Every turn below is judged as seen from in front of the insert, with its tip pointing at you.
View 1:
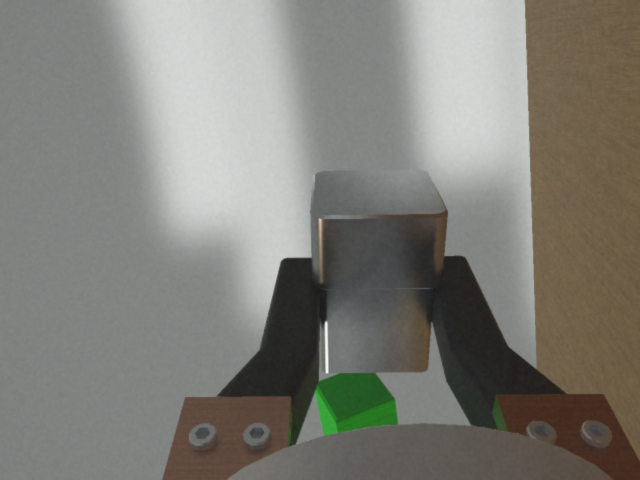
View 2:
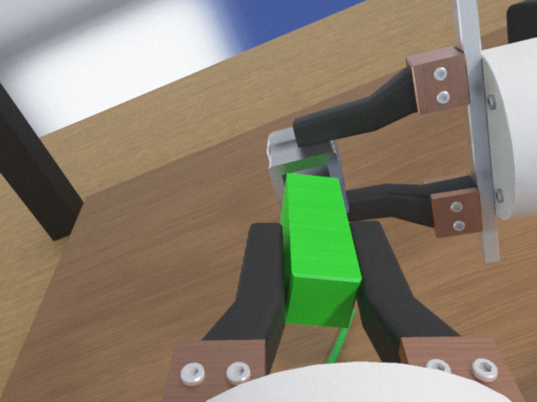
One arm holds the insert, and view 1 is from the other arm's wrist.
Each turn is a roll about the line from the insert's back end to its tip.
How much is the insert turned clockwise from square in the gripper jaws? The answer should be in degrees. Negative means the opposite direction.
-8
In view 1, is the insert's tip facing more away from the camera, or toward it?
toward
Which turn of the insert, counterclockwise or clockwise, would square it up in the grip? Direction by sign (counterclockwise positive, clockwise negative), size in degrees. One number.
-8
